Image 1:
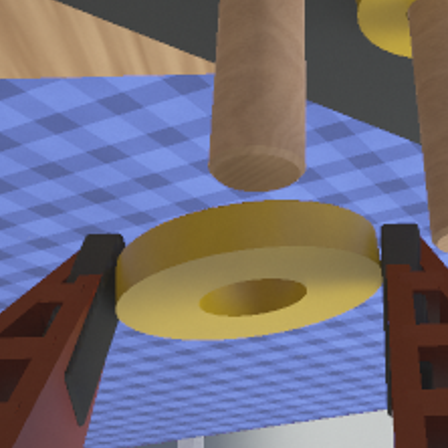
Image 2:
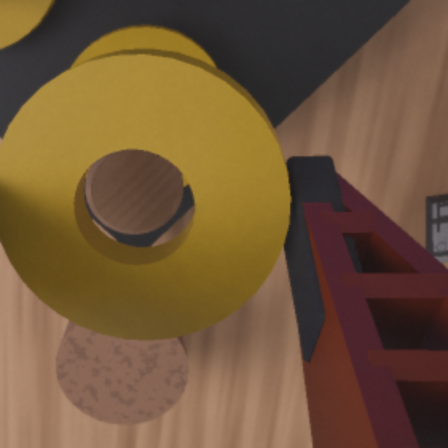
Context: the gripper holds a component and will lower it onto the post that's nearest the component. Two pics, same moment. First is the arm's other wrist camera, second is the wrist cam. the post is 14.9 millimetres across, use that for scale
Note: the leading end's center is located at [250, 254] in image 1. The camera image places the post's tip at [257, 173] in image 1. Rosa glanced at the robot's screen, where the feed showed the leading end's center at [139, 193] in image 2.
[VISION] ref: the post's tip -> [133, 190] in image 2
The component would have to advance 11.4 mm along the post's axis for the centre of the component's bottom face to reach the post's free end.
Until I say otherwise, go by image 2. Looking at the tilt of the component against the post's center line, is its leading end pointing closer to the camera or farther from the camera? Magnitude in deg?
0.0°
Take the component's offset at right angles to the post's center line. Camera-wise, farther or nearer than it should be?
Nearer
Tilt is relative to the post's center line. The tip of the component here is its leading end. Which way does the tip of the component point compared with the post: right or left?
Right
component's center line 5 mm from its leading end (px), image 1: [252, 288]
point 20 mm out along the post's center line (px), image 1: [253, 307]
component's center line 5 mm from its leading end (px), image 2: [134, 205]
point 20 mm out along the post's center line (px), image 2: [128, 239]
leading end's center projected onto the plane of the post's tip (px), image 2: [141, 170]
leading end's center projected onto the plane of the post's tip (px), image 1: [252, 183]
